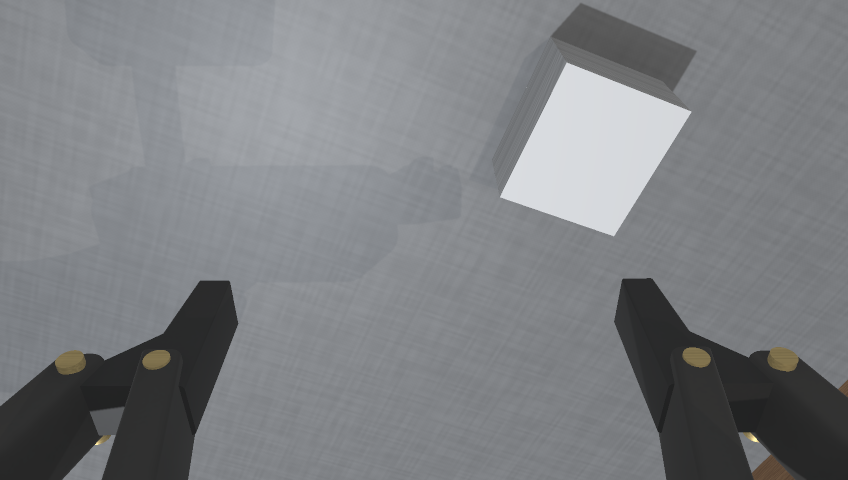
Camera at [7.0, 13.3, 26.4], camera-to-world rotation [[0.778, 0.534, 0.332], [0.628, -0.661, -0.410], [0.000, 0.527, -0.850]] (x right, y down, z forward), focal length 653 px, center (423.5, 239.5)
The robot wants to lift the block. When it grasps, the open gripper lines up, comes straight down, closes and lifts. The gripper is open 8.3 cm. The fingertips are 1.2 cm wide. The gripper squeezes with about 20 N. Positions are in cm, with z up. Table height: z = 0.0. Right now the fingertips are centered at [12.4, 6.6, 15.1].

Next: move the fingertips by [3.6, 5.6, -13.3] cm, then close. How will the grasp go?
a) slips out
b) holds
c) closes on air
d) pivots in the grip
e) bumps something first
a

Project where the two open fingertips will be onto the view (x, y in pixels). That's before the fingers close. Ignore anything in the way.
[483, 41] and [706, 40]

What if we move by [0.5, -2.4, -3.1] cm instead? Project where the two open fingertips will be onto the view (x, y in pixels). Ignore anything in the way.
[235, 298] and [537, 296]

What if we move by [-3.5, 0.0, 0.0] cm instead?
[78, 213] and [496, 211]

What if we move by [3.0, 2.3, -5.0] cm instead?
[413, 197] and [708, 195]

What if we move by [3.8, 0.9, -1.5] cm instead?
[400, 320] and [732, 318]

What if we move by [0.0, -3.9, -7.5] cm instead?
[229, 240] and [475, 239]

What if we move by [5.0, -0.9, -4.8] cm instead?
[397, 308] and [665, 307]

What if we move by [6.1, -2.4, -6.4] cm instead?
[399, 320] and [639, 319]

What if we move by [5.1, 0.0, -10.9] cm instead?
[420, 196] and [635, 195]
